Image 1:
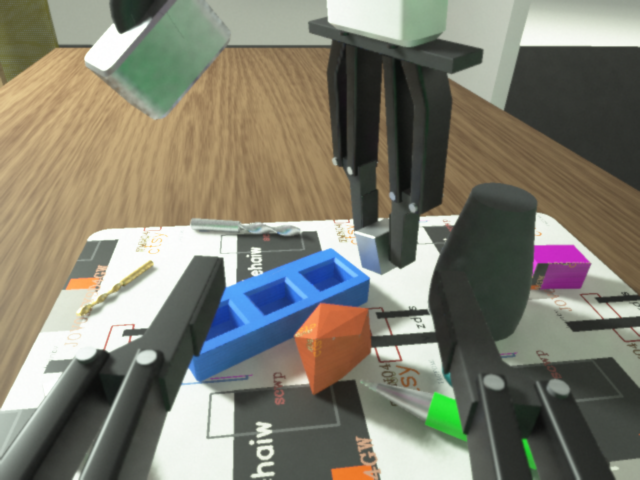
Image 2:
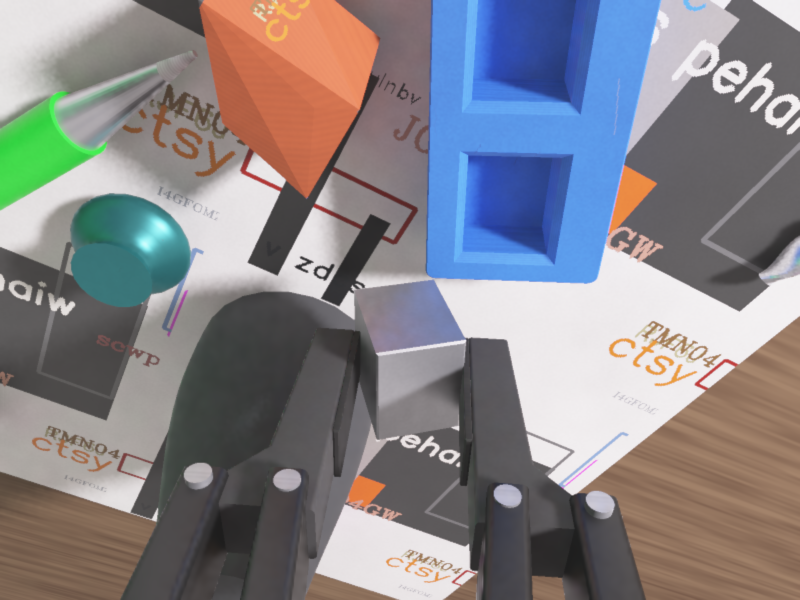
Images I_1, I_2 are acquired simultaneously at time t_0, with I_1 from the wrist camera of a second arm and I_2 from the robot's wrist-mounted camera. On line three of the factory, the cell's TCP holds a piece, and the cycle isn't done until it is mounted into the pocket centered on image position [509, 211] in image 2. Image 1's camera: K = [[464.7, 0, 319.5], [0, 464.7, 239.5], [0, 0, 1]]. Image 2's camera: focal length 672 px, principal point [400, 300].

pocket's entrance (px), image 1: [327, 273]
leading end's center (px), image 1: [386, 264]
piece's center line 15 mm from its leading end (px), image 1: [382, 242]
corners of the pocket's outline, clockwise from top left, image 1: [301, 272], [334, 259], [354, 275], [320, 289]
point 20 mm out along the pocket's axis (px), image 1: [329, 248]
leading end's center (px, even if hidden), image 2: [393, 326]
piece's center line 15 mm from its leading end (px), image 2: [408, 364]
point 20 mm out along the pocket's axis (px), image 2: [515, 262]
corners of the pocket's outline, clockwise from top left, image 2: [468, 159], [563, 162], [547, 259], [462, 256]
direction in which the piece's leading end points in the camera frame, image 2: [-0.24, -0.55, 0.80]
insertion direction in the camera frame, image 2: [0.07, -0.64, 0.77]
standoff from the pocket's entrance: 14 mm
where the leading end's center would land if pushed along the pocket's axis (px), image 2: [397, 290]
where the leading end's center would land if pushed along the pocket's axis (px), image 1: [384, 281]

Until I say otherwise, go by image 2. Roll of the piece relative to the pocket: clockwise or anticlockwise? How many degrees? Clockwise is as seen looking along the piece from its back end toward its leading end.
2° clockwise

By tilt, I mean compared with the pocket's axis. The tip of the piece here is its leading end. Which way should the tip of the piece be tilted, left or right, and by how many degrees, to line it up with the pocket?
Right, 18 degrees

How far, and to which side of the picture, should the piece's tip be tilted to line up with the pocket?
18° to the right

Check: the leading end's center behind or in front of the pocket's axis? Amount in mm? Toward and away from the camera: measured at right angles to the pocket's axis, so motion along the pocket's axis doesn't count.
25 mm behind

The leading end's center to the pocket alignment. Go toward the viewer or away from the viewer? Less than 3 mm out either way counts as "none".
toward

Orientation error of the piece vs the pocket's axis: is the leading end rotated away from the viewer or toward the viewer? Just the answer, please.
away

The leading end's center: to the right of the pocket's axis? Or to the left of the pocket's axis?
left

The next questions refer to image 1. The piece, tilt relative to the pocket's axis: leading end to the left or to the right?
right

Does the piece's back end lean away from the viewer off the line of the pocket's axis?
yes

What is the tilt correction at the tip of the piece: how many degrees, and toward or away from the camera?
10° away from the camera
